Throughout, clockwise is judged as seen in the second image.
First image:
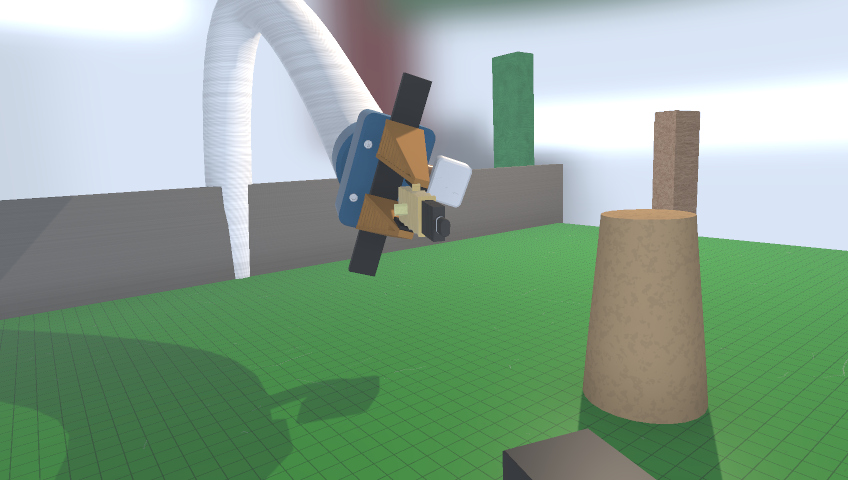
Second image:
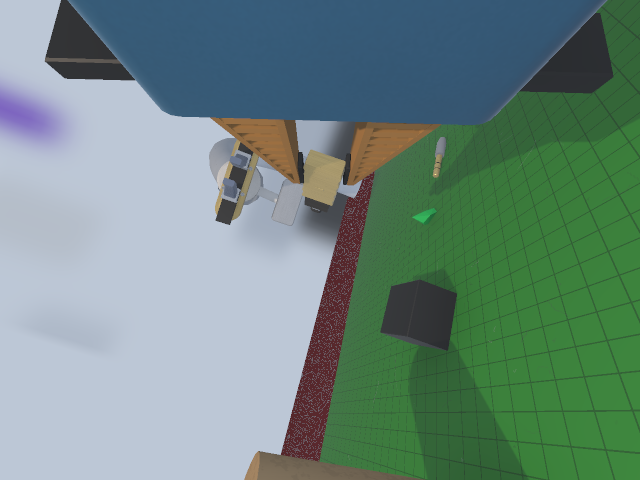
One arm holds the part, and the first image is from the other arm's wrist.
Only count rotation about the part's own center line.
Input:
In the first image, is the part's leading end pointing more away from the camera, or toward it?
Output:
Toward
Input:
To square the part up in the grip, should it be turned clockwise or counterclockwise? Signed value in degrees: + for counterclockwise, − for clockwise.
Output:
17
